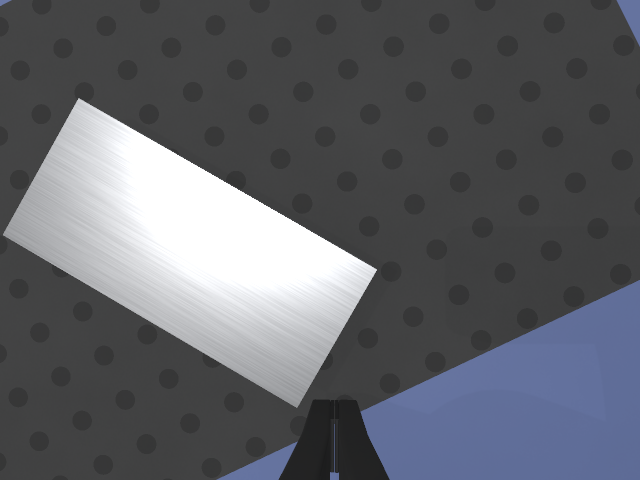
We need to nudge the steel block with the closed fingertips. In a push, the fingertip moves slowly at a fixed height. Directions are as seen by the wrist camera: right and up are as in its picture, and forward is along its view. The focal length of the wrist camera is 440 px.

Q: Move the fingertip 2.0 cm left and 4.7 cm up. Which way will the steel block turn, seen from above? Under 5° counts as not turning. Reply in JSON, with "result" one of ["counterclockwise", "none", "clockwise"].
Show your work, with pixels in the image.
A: The push goes from (334, 423) to (281, 296).
In the image, it goes mostly up.
The center of mass is at (199, 250).
The push's line passes right of the center of mass.
Pushing up, right of the center of mass, turns it counterclockwise.
Answer: {"result": "counterclockwise"}

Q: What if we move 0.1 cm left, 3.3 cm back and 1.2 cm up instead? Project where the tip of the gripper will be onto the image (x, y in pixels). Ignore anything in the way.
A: (333, 430)

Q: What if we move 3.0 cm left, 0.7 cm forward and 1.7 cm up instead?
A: (257, 373)

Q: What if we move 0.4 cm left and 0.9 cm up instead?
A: (323, 399)

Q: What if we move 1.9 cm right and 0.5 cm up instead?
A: (384, 409)
